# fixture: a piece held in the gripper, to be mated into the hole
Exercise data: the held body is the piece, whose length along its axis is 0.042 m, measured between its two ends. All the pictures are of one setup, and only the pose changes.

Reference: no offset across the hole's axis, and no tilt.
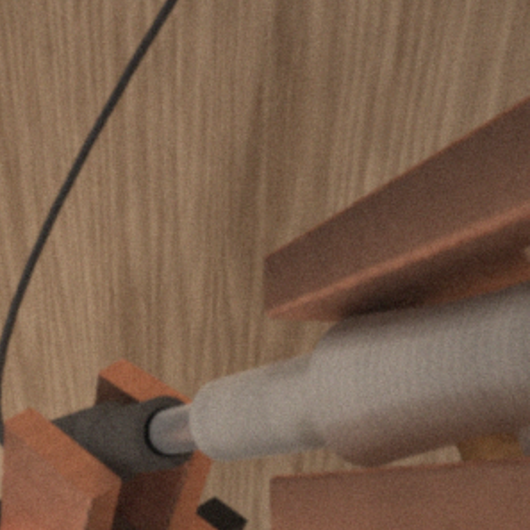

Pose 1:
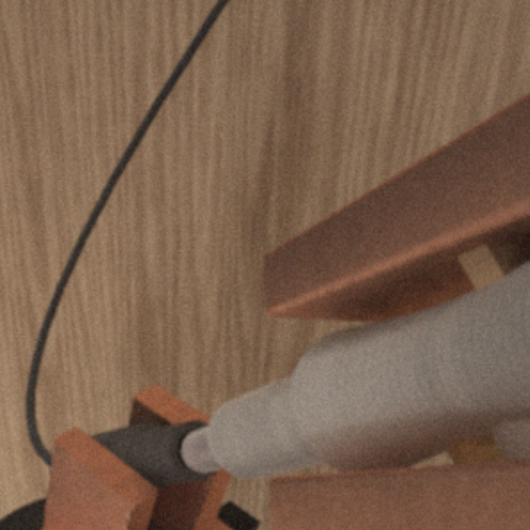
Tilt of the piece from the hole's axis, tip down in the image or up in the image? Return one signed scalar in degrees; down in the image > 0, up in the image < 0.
5.5
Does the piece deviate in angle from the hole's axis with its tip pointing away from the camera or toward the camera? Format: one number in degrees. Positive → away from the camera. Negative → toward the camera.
10.9
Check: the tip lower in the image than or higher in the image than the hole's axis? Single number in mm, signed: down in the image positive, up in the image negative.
0.2
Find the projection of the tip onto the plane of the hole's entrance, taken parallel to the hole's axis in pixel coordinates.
[140, 460]
